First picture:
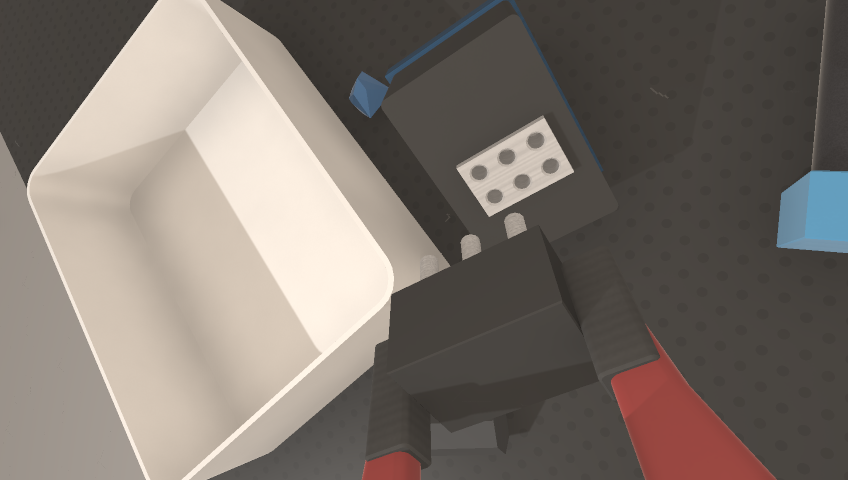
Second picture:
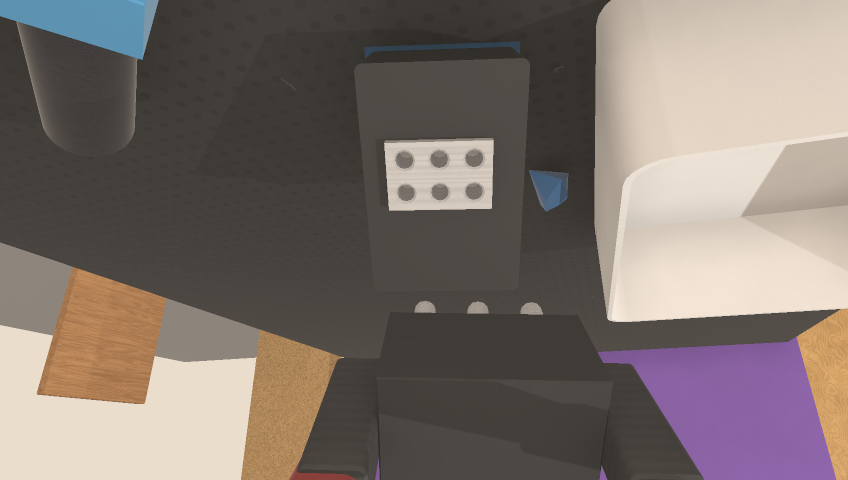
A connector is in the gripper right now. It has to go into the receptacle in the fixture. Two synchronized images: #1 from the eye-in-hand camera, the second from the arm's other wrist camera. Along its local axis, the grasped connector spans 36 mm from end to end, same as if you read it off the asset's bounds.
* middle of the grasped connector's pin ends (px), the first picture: (481, 257)
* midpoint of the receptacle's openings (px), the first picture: (515, 170)
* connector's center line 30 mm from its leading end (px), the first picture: (495, 350)
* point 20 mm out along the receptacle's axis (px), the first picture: (520, 194)
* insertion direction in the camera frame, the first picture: [0.06, -0.53, 0.85]
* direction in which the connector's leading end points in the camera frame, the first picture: [-0.01, -0.61, 0.79]
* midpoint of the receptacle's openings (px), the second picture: (439, 176)
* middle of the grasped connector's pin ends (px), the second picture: (476, 334)
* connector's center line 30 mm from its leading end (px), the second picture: (487, 419)
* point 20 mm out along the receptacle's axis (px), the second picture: (438, 197)
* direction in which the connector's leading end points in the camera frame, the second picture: [0.04, -0.33, 0.94]
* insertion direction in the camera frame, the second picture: [0.04, -0.44, 0.90]
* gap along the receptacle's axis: 0.0708 m
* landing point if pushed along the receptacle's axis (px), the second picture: (465, 214)
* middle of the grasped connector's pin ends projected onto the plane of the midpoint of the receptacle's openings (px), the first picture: (475, 152)

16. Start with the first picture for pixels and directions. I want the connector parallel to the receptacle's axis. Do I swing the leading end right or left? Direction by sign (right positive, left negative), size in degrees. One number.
3

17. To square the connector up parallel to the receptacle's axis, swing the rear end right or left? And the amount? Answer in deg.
left, 3°

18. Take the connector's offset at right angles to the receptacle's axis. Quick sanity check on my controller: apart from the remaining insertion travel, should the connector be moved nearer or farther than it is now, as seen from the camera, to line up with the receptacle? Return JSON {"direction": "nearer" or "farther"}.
{"direction": "farther"}

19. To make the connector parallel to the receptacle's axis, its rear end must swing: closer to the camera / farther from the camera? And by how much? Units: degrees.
closer, 7°

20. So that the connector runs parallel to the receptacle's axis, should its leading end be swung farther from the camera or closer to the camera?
farther

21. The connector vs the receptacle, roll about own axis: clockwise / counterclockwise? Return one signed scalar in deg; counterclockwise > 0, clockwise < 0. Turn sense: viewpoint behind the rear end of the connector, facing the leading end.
-2
